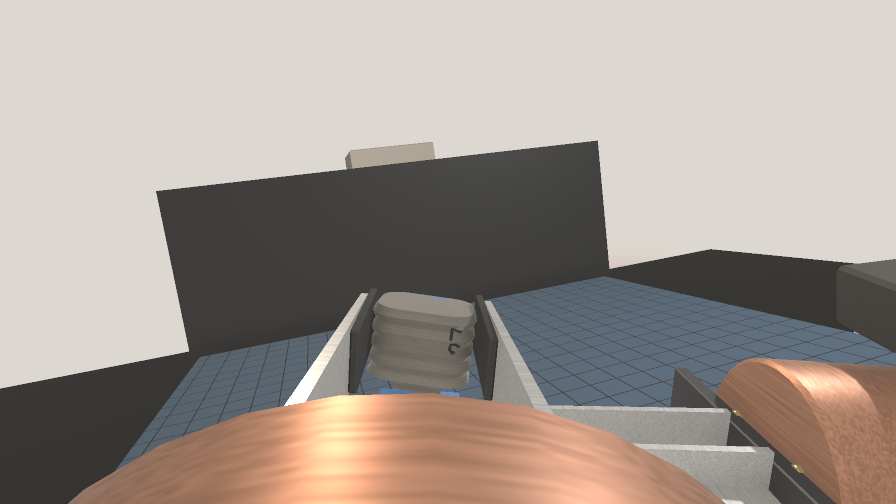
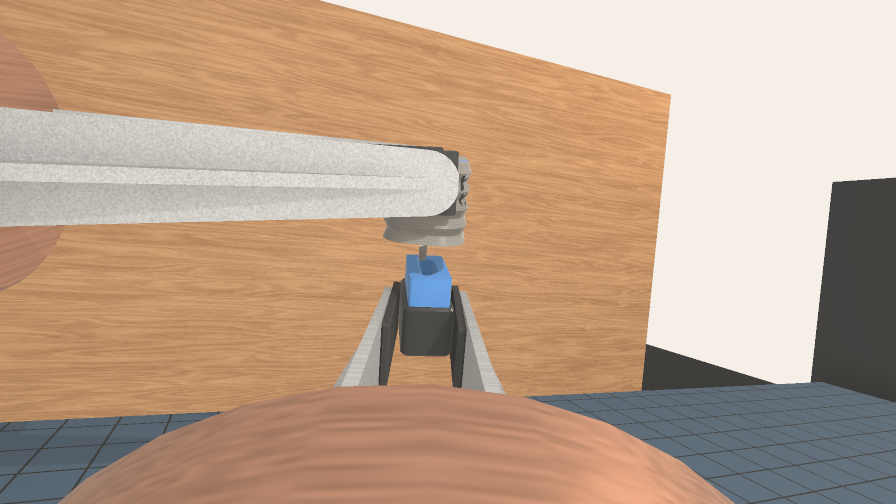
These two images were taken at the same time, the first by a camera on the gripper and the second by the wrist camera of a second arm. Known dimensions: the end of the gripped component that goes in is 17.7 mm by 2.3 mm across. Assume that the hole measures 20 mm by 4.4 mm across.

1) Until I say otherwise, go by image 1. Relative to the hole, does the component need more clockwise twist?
No.

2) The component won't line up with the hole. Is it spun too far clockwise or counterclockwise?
It's spun 7° too far clockwise.

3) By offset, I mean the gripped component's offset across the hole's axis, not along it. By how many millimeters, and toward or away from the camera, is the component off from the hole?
1.5 mm toward the camera.

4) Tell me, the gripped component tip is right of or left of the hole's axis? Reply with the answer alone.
Left

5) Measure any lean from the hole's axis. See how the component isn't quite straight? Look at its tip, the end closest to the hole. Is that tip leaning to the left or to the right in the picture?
Left

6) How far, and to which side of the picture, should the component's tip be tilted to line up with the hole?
3° to the right
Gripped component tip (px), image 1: (416, 391)
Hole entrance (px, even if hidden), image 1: (419, 398)
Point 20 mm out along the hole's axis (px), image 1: (423, 342)
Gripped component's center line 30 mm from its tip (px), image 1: (426, 305)
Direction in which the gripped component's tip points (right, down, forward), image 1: [-0.12, 0.98, 0.15]
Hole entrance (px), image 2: (427, 265)
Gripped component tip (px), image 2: (423, 254)
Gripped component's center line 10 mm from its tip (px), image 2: (425, 223)
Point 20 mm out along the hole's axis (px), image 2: (432, 203)
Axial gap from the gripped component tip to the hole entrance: 3.3 mm
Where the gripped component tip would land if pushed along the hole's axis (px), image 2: (422, 264)
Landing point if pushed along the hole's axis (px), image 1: (416, 400)

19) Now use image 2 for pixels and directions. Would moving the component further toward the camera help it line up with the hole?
Yes

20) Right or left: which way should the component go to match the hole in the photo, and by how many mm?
Right, 1.6 mm

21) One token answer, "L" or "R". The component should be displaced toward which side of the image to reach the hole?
R
